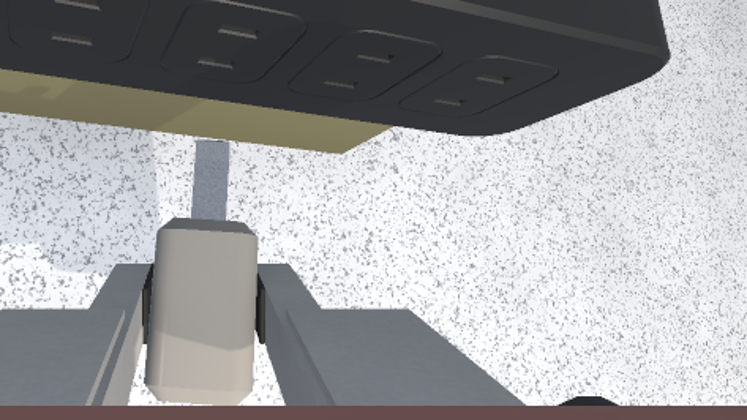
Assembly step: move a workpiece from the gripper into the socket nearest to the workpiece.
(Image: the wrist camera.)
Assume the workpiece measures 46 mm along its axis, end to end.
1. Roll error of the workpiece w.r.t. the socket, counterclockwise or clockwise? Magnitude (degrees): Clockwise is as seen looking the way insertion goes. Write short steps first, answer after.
Across its tip, its midline runs from (196, 151) to (227, 153)
Matched to the socket, that would run from (197, 149) to (226, 154)
So it's rolled about 17° counterclockwise
Answer: counterclockwise, 17 deg

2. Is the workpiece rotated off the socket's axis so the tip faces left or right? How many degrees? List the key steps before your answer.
Tip at (212, 152)
30 mm back along its center line: (202, 306)
If it were straight, that would be at (209, 306)
The difference has a component of 7.3 px left
At about 5.43 px/mm, that's 7.3 / 5.43 = 1.3 mm
Its back end leans asin(1.3 / 30) = 2° that way, so its tip points right
Answer: right, 2 deg

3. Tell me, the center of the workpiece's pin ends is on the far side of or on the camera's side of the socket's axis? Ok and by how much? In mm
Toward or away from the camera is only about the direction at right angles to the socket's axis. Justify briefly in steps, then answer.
Tip at (212, 152), socket at (228, 47)
Gap along the axis ≈ 19.0 mm
Pushed straight in, it lands at (213, 65)
Its miss has a component of 17.2 px away from the camera
Scale that way ≈ 2.42 px/mm
Offset = 17.2 / 2.42 = 7.1 mm
Answer: far side, 7.1 mm
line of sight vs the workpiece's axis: 71 deg
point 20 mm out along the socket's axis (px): (227, 145)
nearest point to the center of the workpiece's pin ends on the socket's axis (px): (227, 140)
